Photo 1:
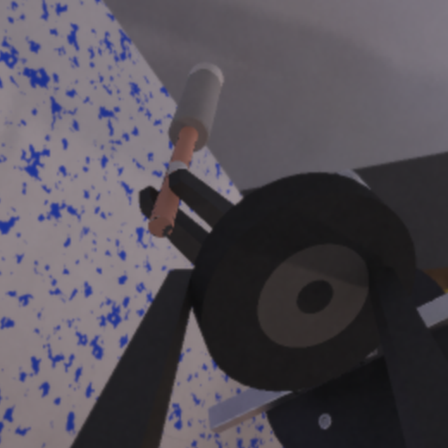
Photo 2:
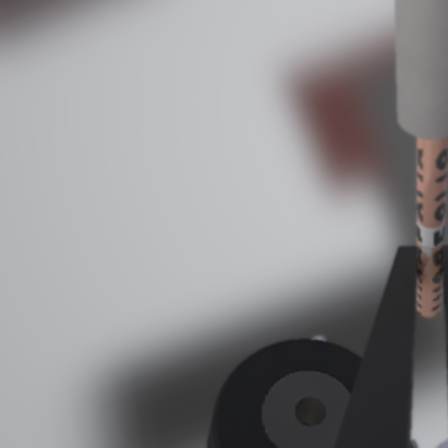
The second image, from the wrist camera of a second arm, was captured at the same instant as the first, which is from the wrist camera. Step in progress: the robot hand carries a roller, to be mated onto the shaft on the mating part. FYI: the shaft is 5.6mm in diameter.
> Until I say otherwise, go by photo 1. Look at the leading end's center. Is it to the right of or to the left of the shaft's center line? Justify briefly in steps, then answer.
Leading end at [296, 269], shaft at [160, 227]
Gap along the axis ≈ 21.4 mm
Pushed straight on, it lands at [293, 213]
Its miss has a component of 130.2 px to the right
Scale that way ≈ 4.46 px/mm
Offset = 130.2 / 4.46 = 29.2 mm
Answer: right
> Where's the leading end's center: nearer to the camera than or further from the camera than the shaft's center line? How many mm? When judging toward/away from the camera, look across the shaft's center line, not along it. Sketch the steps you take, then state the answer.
Photo 1: leading end at [296, 269], shaft at [160, 227]
Photo 2: leading end at [310, 411], shaft at [428, 306]
Let g be the gap along the axis, d the offset away from photo 1's camera, and s the offset to the right in photo 1
s ≈ 29.2 mm
In photo 1 it looks 0.8 mm out along the axis: 0.53 g + 0.83 d - 0.15 s = 0.8
In photo 2 it looks -26.9 mm across the axis (right is positive): 0.65 d - 0.76 s = -26.9
Solving: g = 21.1 mm, d = -7.2 mm
Answer: 7.2 mm nearer
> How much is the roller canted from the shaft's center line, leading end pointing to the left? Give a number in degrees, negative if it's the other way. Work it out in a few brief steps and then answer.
Leading end at [296, 269]
10 mm back along its center line: [316, 299]
If it were straight, that would be at [298, 301]
The difference has a component of 18.8 px to the right
At about 5.49 px/mm, that's 18.8 / 5.49 = 3.4 mm
Its rear end leans asin(3.4 / 10) = 20° that way, so its leading end points to the left
Answer: 20
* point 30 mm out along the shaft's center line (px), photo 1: [133, 312]
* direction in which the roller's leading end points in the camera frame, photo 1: [-0.37, -0.36, 0.86]
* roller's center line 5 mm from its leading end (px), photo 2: [305, 425]
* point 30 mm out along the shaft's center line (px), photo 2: [427, 376]
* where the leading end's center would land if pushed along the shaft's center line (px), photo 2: [299, 360]
